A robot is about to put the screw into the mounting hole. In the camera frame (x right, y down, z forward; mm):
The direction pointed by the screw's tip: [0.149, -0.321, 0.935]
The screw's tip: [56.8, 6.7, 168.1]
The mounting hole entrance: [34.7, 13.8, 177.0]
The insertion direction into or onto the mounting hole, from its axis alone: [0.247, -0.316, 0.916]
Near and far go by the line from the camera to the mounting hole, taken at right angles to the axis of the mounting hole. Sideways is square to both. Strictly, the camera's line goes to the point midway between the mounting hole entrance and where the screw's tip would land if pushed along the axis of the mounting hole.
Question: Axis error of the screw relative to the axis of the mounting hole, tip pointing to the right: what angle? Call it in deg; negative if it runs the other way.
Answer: -6
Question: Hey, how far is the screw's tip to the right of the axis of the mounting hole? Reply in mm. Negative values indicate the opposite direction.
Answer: +23.6
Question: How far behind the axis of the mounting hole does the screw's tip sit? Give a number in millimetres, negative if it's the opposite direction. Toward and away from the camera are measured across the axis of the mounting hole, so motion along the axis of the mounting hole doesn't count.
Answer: -7.9
